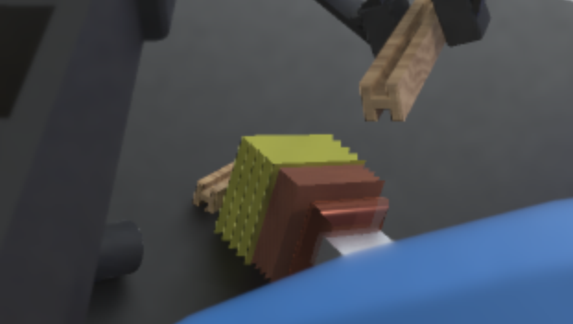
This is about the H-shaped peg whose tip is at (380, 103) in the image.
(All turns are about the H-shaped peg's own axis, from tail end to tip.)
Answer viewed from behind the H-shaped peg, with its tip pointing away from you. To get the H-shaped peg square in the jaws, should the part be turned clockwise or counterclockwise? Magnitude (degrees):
Clockwise, 12°
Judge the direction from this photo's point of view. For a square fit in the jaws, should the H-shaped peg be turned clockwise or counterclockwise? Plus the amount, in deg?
Counterclockwise, 12°
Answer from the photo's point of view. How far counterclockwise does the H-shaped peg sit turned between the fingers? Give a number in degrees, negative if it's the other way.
-12
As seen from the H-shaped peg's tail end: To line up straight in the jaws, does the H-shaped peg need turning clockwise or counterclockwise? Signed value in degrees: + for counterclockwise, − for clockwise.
-12
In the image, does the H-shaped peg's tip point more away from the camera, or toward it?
Toward
